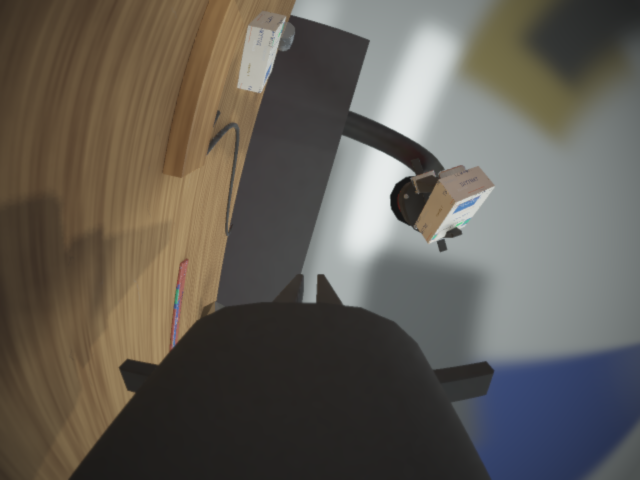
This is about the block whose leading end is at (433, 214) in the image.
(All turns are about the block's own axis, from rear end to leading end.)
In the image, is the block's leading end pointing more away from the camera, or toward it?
Toward
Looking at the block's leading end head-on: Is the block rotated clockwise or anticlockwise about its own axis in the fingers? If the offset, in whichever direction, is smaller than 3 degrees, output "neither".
Anticlockwise
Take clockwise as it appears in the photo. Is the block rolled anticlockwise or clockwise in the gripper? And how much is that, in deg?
Anticlockwise, 32 degrees
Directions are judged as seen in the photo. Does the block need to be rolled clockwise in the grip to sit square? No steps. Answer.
Yes
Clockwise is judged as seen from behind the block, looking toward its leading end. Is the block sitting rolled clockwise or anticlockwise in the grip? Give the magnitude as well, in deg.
Clockwise, 32 degrees
